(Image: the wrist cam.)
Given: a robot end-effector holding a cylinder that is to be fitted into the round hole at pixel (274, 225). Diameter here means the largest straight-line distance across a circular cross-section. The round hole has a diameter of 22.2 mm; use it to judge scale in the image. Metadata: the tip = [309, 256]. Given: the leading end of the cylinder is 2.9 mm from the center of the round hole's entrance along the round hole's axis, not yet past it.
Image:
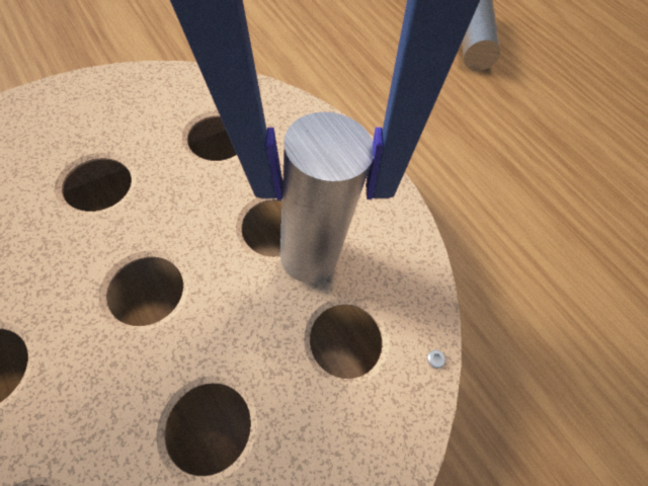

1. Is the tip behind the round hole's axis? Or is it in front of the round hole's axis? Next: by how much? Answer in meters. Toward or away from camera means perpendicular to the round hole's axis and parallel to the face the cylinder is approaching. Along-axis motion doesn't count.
In front, 0.0122 m

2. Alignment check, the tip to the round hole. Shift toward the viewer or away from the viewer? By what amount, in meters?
Away, 0.0122 m

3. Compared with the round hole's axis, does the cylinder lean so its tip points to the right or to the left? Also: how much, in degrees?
Left, 1°

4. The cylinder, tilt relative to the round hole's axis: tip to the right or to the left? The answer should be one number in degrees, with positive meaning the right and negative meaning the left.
-1

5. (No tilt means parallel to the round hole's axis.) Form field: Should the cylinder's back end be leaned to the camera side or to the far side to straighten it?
The back end should be leaned 2° to the camera side.

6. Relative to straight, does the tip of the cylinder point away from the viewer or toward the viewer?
toward
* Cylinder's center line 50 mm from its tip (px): [329, 147]
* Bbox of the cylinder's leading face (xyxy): [280, 231, 337, 282]
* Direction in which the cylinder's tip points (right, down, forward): [-0.12, 0.47, 0.87]
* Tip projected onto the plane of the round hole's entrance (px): [308, 259]
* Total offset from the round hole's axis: 0.0168 m
